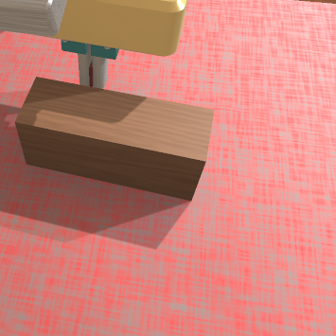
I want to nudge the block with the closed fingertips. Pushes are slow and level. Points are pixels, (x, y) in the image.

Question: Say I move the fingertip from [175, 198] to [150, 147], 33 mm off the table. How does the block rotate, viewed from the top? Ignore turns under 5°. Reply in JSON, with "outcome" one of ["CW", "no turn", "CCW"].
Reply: {"outcome": "CCW"}
